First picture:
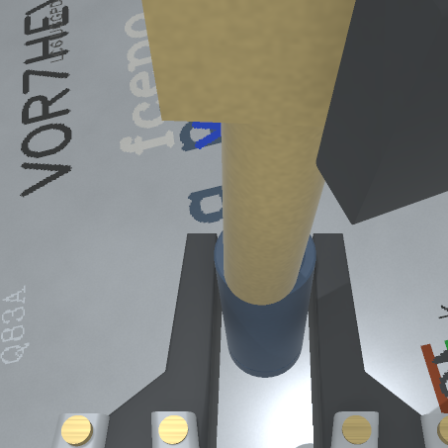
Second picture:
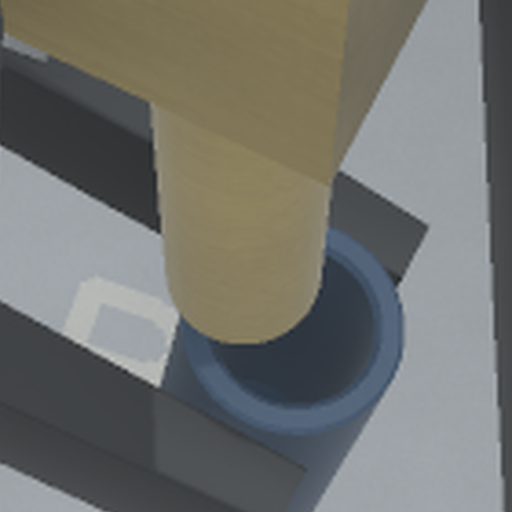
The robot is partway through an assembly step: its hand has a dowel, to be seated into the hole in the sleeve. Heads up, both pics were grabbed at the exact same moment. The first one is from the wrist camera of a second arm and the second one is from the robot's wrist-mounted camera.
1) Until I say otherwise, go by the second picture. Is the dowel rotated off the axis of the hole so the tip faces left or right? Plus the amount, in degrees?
right, 5.8°

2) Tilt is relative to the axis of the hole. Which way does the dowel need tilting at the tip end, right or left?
Left

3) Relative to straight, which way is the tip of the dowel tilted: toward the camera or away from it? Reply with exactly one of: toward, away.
away

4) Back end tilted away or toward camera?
toward

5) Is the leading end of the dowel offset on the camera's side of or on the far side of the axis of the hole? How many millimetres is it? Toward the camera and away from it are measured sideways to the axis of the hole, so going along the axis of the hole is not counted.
far side, 1.4 mm

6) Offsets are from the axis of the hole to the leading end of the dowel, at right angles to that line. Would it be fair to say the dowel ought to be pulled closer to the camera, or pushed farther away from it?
pulled

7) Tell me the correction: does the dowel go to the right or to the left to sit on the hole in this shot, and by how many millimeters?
To the right, 5.5 millimeters
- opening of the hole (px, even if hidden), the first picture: (265, 252)
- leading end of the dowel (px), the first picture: (260, 270)
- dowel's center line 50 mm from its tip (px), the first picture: (289, 58)
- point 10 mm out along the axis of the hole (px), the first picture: (265, 222)
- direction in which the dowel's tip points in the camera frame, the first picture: [-0.06, 0.35, 0.94]
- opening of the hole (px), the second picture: (294, 322)
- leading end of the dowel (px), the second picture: (243, 268)
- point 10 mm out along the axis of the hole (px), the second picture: (312, 281)
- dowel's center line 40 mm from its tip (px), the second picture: (245, 63)
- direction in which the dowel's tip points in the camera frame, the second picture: [-0.02, 0.44, 0.90]
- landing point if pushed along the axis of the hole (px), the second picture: (238, 283)
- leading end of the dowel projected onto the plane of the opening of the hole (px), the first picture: (261, 279)

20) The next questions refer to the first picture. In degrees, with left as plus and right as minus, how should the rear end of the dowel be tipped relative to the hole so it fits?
+3.3°

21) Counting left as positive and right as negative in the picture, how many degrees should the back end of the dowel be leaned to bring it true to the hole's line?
3.3°

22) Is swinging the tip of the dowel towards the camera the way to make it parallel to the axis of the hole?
yes
